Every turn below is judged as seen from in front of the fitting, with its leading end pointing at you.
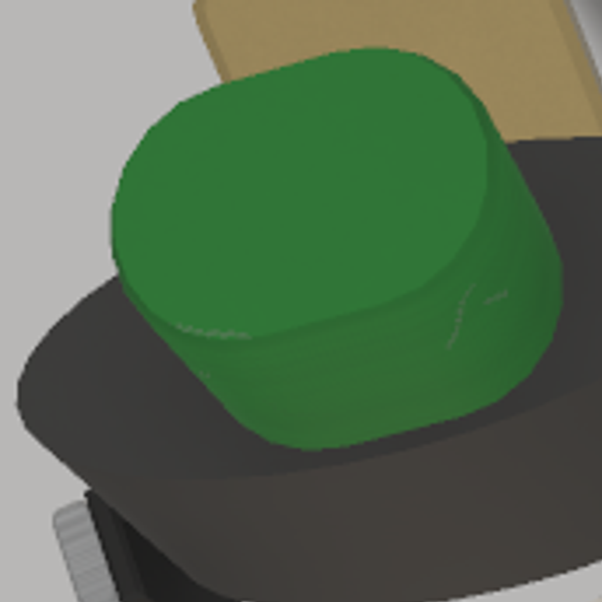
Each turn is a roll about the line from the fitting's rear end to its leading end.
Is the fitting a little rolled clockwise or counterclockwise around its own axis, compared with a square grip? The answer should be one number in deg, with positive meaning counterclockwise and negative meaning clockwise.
-8
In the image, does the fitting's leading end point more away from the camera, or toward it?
toward
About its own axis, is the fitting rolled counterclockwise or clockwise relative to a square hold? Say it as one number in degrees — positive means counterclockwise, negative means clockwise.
-8
